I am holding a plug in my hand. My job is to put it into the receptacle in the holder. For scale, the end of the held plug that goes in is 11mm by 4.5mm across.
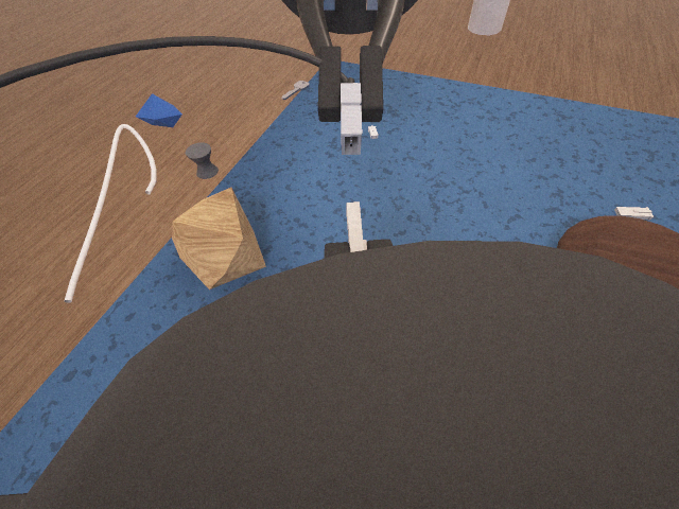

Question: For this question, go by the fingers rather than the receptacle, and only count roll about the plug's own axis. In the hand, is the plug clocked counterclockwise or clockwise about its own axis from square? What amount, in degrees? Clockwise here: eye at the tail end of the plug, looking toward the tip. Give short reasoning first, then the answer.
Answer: Across its tip, its midline runs from (346, 209) to (358, 208)
Square in the fingers, that would run from (346, 209) to (358, 208)
So it's rolled about 0°
Answer: 0 deg
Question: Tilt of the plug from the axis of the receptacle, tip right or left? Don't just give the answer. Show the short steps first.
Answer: Tip at (352, 208)
10 mm back along its center line: (354, 234)
If it were straight, that would be at (353, 234)
The difference has a component of 1.7 px right
At about 2.8 px/mm, that's 1.7 / 2.8 = 0.6 mm
Its tail end leans asin(0.6 / 10) = 3° that way, so its tip points left
Answer: Left
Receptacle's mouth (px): (351, 145)
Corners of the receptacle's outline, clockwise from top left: (344, 136), (358, 136), (357, 153), (344, 153)
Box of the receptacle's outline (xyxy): [344, 136, 358, 153]
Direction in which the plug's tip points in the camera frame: [-0.07, -0.95, 0.31]
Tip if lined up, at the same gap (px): (352, 208)
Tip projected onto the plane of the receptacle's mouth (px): (351, 145)
